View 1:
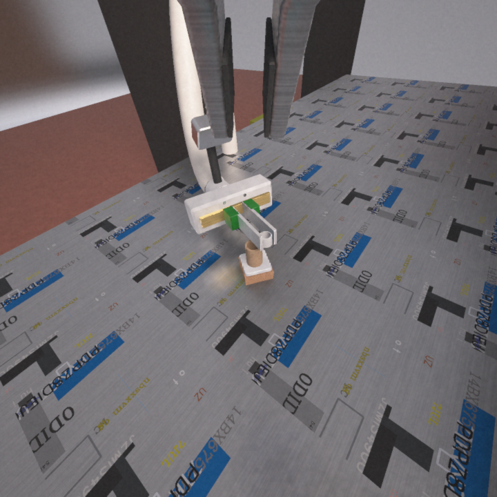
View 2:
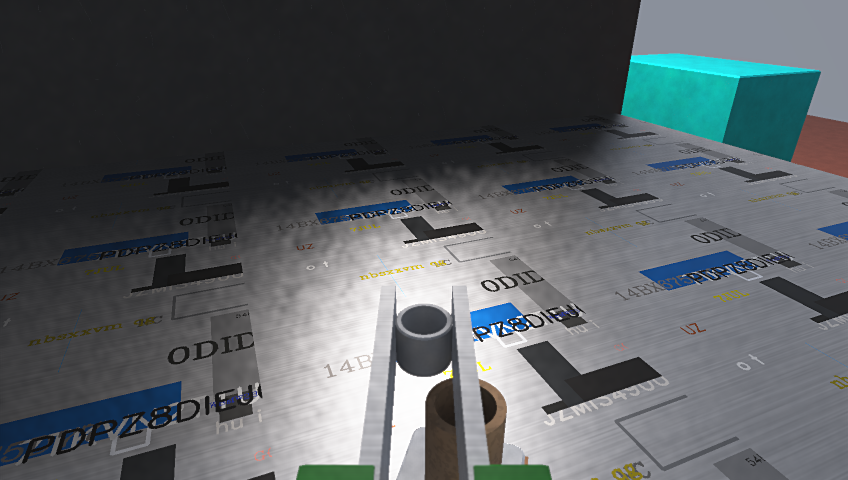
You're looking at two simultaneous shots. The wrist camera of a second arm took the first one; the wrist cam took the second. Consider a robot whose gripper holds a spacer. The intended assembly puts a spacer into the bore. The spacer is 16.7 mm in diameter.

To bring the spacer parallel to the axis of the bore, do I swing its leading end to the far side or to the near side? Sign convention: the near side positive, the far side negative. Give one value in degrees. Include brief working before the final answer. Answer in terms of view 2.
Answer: Leading end at [423, 357]
10 mm back along its center line: [424, 331]
If it were straight, that would be at [423, 330]
The difference has a component of 1.3 px to the near side
At about 2.07 px/mm, that's 1.3 / 2.07 = 0.6 mm
Its top leans asin(0.6 / 10) = 3° that way, so its leading end points to the far side
So: 3

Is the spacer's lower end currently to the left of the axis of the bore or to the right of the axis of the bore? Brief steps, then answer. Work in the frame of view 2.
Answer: Leading end at [423, 357], bore at [465, 404]
Gap along the axis ≈ 6.9 mm
Pushed straight in, it lands at [423, 375]
Its miss has a component of 42.4 px left
Scale that way ≈ 3.36 px/mm
Offset = 42.4 / 3.36 = 12.6 mm
So: Left

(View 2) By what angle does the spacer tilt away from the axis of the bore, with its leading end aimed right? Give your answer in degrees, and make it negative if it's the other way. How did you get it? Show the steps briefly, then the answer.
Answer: Leading end at [423, 357]
10 mm back along its center line: [424, 331]
If it were straight, that would be at [423, 330]
The difference has a component of 0.2 px right
At about 3.41 px/mm, that's 0.2 / 3.41 = 0.1 mm
Its top leans asin(0.1 / 10) = 1° that way, so its leading end points left
So: -1

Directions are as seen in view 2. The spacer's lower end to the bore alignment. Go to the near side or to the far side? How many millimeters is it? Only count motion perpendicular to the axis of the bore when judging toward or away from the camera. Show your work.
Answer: View 2: leading end at [423, 357], bore at [465, 404]
View 1: leading end at [265, 243], bore at [253, 245]
Let g be the gap along the axis, d the offset away from view 2's camera, and s the offset to the right in view 2
s ≈ -12.6 mm
In view 2 it looks 12.6 mm out along the axis: 0.72 g + 0.7 d + 0.04 s = 12.6
In view 1 it looks 1.1 mm out along the axis: 0.71 g - 0.64 d - 0.29 s = 1.1
Solving: g = 6.9 mm, d = 11.6 mm
So: Near side, 11.6 mm

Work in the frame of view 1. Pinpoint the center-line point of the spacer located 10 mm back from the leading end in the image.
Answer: [265, 237]

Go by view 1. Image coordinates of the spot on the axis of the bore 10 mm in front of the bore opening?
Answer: [253, 239]

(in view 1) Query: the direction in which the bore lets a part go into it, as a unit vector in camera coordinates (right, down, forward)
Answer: [0.06, 0.70, 0.71]

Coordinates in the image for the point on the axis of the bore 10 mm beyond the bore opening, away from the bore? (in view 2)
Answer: [467, 377]

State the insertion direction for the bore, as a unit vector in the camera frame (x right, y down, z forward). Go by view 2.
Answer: [0.00, 0.90, 0.44]

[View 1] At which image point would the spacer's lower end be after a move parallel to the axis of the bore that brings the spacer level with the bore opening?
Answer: [265, 247]

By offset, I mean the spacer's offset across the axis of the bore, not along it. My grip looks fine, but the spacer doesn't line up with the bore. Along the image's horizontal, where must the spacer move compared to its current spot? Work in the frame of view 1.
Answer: To the left of it.

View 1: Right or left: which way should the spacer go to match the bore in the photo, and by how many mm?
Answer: Left, 16.5 mm
